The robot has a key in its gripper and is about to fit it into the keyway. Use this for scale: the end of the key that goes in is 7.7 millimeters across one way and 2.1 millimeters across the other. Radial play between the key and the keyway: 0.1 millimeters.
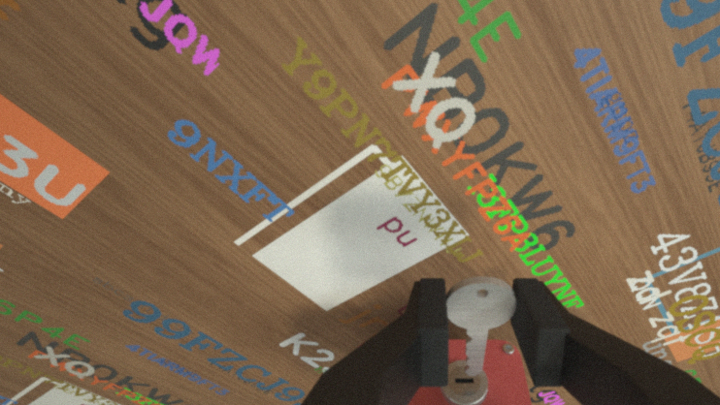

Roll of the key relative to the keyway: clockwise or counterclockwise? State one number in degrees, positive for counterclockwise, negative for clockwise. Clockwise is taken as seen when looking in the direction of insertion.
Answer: 0
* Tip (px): (471, 373)
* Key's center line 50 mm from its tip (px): (482, 289)
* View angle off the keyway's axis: 30 degrees
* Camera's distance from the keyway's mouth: 17.1 cm
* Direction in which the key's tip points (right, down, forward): [-0.01, 0.82, 0.58]
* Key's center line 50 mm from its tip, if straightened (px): (481, 289)
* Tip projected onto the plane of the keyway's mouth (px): (470, 383)
